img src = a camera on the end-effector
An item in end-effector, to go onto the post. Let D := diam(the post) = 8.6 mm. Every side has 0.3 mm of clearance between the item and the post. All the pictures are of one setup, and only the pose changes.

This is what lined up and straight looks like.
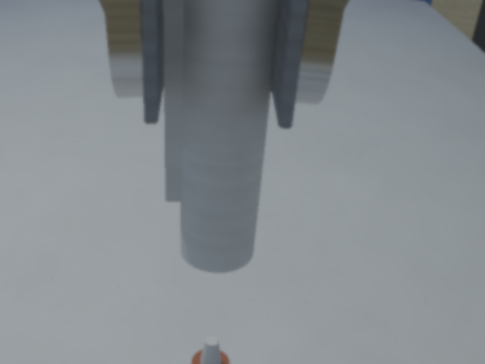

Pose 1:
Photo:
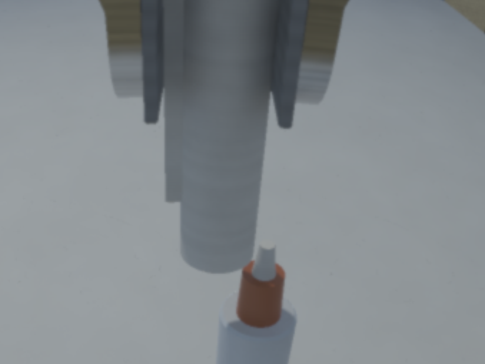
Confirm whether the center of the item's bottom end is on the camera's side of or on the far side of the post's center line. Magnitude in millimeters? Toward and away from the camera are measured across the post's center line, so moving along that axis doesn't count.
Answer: camera's side, 4 mm
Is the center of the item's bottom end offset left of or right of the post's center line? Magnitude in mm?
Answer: left, 8 mm
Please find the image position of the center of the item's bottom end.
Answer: (216, 251)
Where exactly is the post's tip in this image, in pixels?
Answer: (267, 244)
